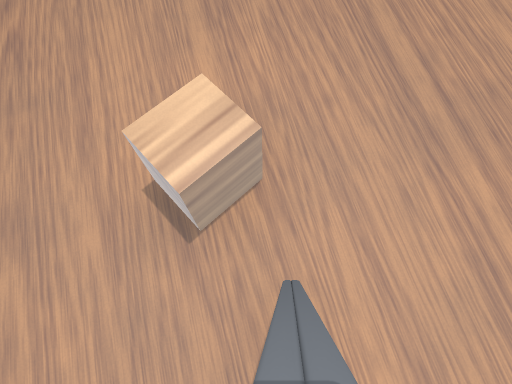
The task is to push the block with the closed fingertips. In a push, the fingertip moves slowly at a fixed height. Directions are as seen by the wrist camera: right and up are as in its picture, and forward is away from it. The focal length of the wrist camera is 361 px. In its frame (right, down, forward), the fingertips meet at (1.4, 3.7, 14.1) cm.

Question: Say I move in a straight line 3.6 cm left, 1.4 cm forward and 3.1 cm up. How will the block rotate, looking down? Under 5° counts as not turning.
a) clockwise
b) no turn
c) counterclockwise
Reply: a

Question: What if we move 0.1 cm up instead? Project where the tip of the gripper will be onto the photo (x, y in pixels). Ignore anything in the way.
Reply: (290, 284)

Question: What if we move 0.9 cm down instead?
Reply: (290, 308)
